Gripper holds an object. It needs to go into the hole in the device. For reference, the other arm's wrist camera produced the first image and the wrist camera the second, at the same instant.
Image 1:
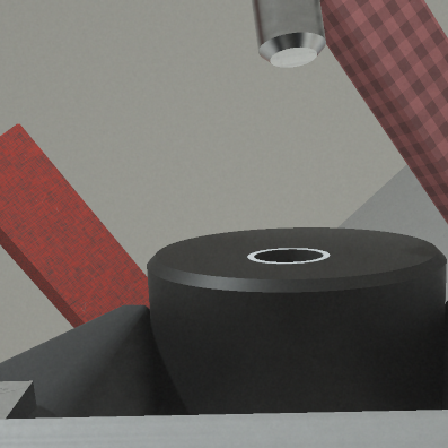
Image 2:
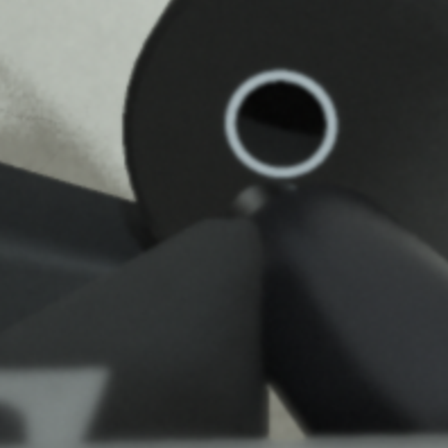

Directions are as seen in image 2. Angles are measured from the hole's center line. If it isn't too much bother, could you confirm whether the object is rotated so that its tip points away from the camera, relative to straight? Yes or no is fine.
Yes

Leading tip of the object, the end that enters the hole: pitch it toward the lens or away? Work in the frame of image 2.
Toward the lens

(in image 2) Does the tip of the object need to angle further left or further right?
Further right

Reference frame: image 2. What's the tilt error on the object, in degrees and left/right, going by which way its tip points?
19° left

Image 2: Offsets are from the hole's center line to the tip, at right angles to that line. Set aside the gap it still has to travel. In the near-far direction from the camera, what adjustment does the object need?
Move it nearer the camera.

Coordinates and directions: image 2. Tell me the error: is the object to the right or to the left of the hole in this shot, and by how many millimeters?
To the right, 0.7 millimeters

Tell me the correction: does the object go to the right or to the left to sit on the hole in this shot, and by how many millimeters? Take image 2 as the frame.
To the left, 0.7 millimeters

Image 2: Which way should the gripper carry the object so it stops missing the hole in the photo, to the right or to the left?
It should carry it to the left.
